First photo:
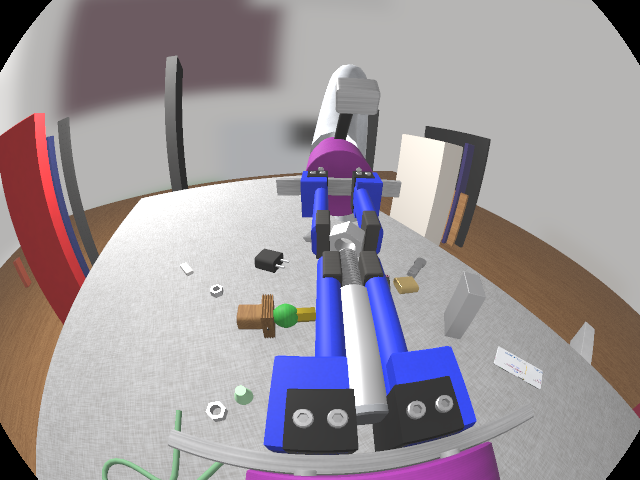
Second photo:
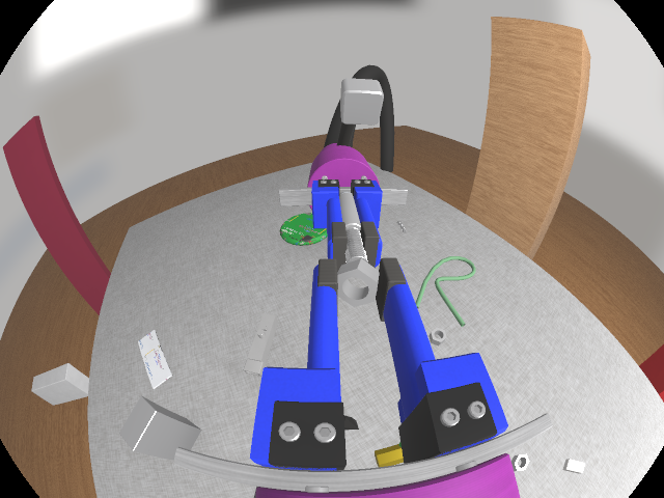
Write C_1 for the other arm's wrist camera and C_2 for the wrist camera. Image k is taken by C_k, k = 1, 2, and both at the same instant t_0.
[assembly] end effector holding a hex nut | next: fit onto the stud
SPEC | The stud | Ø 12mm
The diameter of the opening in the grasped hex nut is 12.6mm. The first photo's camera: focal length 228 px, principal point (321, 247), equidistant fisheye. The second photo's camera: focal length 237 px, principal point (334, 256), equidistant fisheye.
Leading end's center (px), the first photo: (344, 246)
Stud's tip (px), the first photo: (346, 256)
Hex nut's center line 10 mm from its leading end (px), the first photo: (348, 235)
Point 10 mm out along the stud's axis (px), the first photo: (344, 246)
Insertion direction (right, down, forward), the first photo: [0.00, 0.56, -0.83]
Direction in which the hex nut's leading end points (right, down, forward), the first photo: [-0.32, 0.66, -0.68]
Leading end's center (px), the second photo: (359, 277)
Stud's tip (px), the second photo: (357, 265)
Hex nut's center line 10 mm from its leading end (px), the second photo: (355, 288)
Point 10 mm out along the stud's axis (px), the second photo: (359, 277)
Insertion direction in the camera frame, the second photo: [-0.04, -0.61, 0.79]
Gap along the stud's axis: 9.8 mm
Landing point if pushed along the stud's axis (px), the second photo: (357, 265)
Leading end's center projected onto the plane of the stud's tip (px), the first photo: (346, 256)
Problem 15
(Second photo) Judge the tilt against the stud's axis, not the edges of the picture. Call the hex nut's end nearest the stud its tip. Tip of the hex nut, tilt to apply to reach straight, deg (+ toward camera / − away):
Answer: 14°
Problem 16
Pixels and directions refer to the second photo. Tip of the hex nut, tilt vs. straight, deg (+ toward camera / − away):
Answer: -14°
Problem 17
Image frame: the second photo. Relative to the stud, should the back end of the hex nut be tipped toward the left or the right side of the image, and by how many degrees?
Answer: Toward the right side, 16 degrees
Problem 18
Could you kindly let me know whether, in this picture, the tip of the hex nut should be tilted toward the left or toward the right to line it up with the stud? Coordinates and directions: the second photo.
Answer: The tip should be tilted toward the left.
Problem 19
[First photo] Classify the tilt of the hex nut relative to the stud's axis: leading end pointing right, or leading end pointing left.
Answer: Left
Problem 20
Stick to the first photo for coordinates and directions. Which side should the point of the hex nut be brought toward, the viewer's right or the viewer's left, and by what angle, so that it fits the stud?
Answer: The viewer's right, 20°
